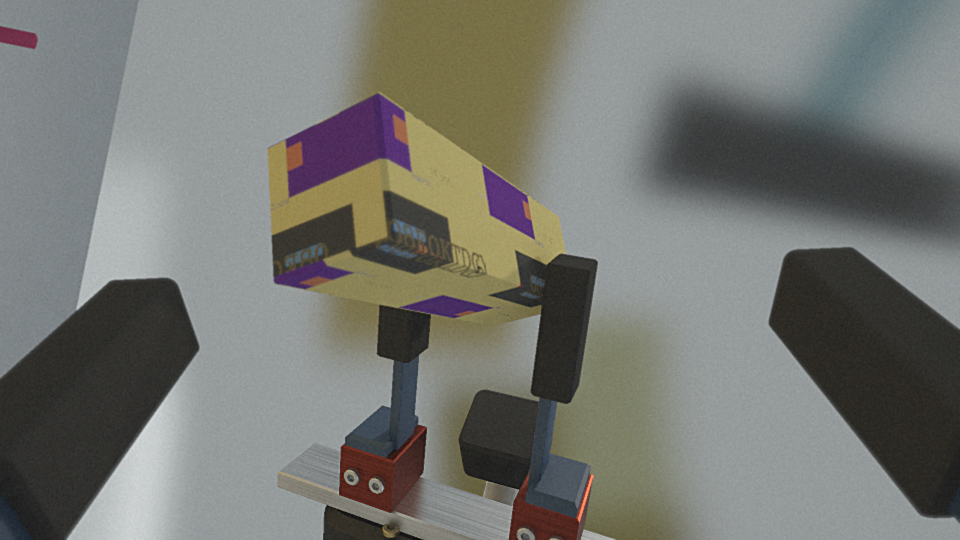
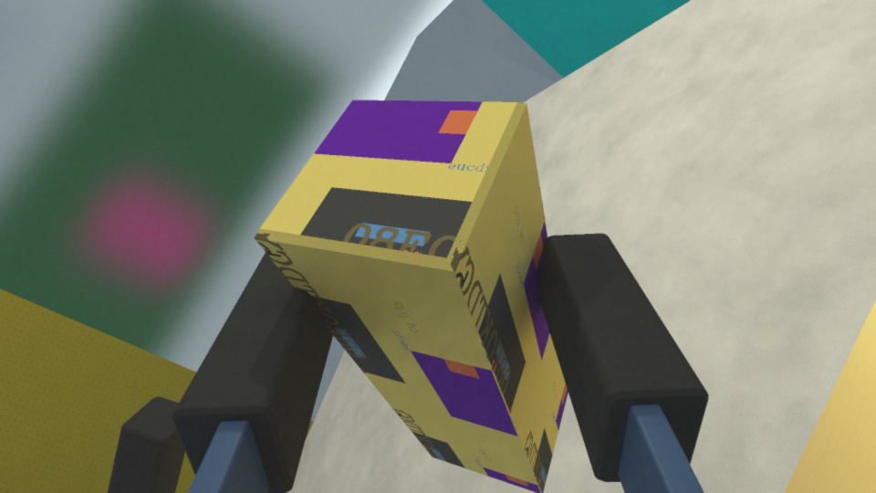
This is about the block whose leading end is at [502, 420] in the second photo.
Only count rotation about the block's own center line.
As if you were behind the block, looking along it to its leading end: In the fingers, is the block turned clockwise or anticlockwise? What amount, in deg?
Clockwise, 23°
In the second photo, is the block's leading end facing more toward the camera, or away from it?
Away
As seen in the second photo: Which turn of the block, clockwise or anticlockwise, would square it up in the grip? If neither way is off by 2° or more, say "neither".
Anticlockwise
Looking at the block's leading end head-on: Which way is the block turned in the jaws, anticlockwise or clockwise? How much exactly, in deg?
Anticlockwise, 23°
